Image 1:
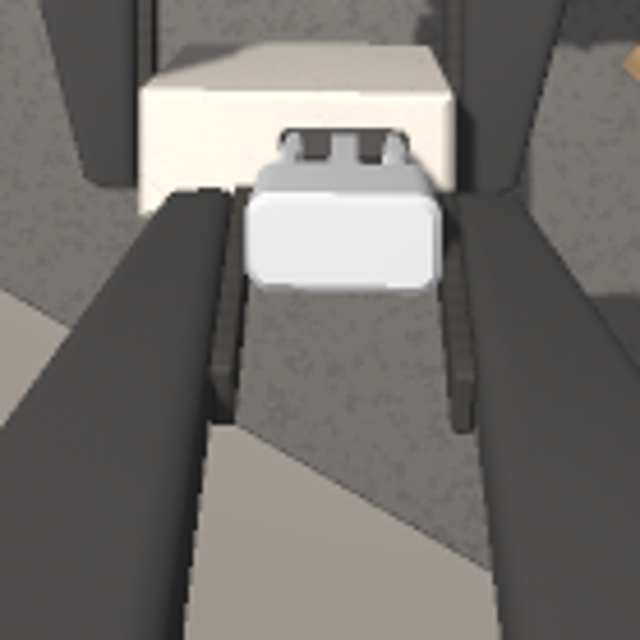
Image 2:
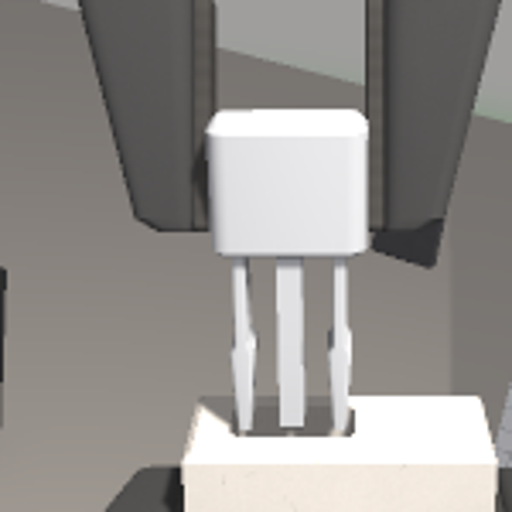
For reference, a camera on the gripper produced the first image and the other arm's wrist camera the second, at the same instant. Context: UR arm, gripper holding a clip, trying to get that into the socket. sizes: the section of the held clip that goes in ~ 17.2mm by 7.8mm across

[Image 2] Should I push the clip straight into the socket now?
Yes. It's lined up and straight, so push it straight in.
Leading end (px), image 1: (343, 161)
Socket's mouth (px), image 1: (343, 160)
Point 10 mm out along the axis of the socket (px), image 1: (343, 175)
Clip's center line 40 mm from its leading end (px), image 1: (343, 232)
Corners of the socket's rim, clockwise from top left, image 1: (278, 127), (409, 129), (409, 193), (277, 191)
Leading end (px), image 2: (293, 416)
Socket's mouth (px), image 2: (293, 420)
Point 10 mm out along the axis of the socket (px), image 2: (292, 360)
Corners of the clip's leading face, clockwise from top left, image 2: (243, 403), (345, 403), (345, 430), (238, 429)
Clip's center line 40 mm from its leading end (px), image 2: (288, 156)
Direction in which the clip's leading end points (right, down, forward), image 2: [0.01, 0.94, 0.35]
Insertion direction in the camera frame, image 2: [0.01, 0.94, 0.35]
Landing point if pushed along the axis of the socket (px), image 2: (293, 420)
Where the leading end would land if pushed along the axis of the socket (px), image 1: (343, 160)
